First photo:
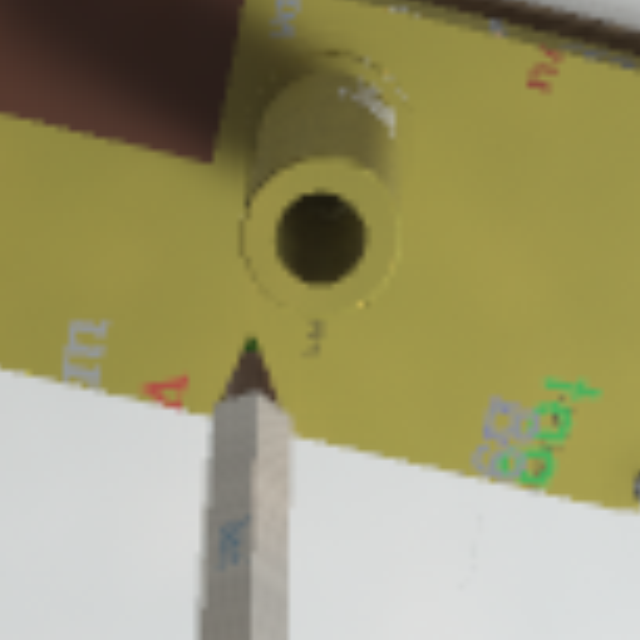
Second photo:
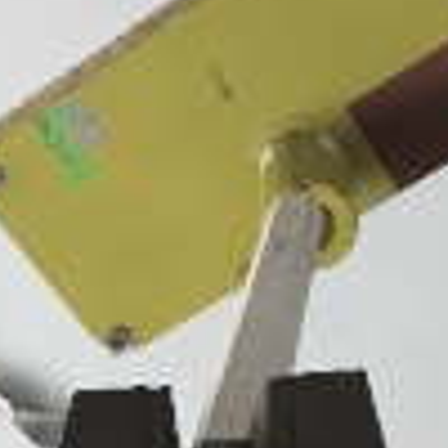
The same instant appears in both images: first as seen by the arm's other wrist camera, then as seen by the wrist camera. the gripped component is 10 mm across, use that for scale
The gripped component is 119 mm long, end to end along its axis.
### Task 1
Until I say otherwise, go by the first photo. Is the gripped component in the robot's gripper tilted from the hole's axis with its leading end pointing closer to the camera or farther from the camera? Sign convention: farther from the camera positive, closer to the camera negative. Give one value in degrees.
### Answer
-7.6

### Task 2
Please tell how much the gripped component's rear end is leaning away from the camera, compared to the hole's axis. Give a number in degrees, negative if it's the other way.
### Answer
7.6

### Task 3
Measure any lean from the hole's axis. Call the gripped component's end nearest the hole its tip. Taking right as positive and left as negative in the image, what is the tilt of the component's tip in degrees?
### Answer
-3.2°

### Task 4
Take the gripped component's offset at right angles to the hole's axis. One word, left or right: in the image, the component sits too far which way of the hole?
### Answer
left

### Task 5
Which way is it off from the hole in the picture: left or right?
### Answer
Left

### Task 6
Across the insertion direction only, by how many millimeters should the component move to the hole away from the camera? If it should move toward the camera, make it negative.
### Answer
-10.4 mm
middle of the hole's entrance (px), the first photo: (320, 239)
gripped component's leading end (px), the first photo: (252, 340)
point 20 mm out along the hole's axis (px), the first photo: (314, 304)
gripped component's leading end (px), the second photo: (305, 183)
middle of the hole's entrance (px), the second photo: (309, 228)
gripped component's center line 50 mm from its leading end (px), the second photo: (278, 281)
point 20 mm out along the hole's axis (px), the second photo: (315, 271)
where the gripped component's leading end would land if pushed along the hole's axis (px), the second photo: (303, 170)
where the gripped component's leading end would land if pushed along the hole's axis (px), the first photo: (255, 317)

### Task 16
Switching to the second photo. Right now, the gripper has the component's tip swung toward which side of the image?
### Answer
Right

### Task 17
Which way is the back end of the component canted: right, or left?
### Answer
It's canted left.
